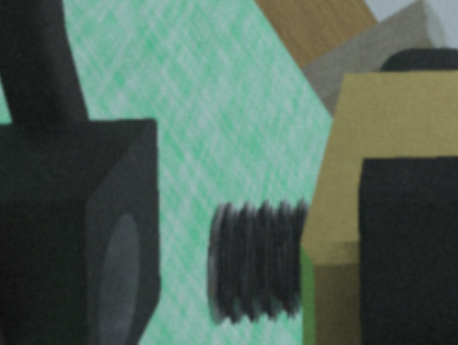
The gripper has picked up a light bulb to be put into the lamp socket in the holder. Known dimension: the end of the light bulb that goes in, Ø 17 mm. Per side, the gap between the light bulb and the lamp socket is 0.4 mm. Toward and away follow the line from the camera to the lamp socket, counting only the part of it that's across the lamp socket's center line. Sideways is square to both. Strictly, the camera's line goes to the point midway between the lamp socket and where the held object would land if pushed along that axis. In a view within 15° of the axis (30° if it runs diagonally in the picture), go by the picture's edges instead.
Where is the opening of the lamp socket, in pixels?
(120, 285)
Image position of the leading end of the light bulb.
(216, 262)
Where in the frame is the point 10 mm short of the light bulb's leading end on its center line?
(284, 258)
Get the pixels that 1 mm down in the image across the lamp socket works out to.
8.3
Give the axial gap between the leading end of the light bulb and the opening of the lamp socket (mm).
11 mm
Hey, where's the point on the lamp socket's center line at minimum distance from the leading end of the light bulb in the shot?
(200, 282)
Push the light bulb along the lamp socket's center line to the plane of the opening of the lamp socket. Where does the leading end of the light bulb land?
(142, 265)
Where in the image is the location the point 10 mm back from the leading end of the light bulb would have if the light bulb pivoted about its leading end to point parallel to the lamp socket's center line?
(283, 260)
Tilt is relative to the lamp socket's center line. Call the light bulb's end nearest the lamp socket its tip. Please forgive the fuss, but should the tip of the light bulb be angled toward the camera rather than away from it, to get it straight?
No
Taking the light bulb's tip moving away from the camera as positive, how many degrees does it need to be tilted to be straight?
2°
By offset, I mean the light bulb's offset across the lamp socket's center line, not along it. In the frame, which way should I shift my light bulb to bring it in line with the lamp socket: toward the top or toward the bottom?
bottom
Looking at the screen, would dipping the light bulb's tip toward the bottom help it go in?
No
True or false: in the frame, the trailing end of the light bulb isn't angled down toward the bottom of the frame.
True
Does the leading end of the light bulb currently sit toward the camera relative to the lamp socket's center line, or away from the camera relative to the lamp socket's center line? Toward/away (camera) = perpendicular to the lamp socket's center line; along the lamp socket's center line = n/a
away
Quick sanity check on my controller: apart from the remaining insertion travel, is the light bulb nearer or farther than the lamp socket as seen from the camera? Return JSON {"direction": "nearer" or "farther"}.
{"direction": "farther"}
